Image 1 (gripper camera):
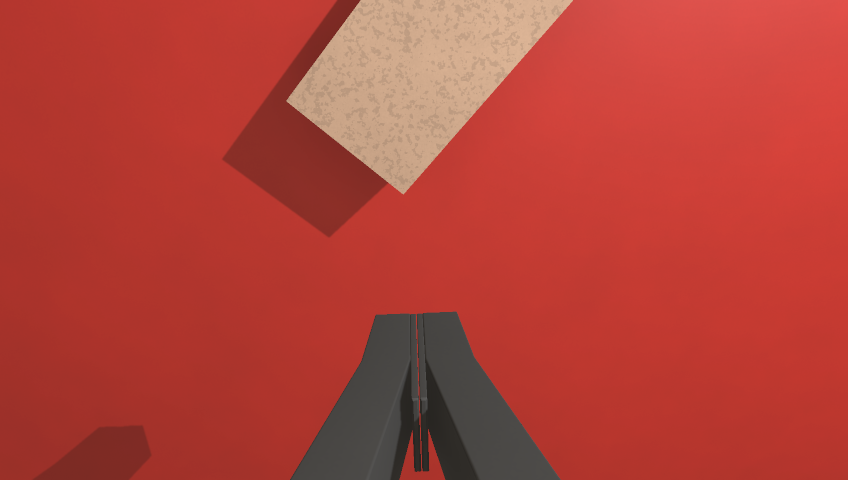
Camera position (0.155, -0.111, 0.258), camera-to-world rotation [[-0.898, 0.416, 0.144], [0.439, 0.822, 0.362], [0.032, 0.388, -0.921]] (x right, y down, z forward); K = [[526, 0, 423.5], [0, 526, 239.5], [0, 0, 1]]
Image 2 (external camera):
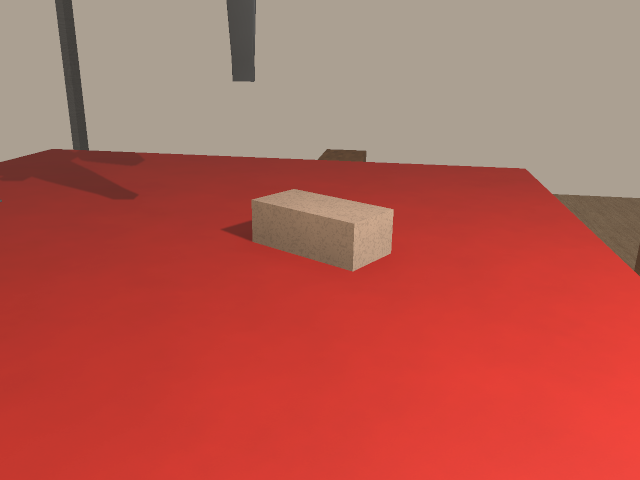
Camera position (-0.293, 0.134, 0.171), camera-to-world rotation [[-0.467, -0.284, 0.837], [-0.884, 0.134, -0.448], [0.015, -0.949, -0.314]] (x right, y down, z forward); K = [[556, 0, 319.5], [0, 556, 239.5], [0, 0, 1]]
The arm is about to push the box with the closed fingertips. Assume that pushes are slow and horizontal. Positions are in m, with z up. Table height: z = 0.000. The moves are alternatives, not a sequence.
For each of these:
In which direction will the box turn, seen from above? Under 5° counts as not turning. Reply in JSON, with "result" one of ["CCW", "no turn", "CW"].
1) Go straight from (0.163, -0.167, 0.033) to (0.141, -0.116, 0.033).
{"result": "CW"}
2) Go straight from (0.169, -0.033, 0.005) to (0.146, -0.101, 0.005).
{"result": "CW"}
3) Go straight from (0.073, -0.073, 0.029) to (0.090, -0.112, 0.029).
{"result": "CCW"}
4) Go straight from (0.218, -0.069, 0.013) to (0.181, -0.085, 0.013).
{"result": "no turn"}
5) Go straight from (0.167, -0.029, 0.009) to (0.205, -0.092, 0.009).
{"result": "CW"}
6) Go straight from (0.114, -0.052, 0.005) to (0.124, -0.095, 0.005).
{"result": "CCW"}
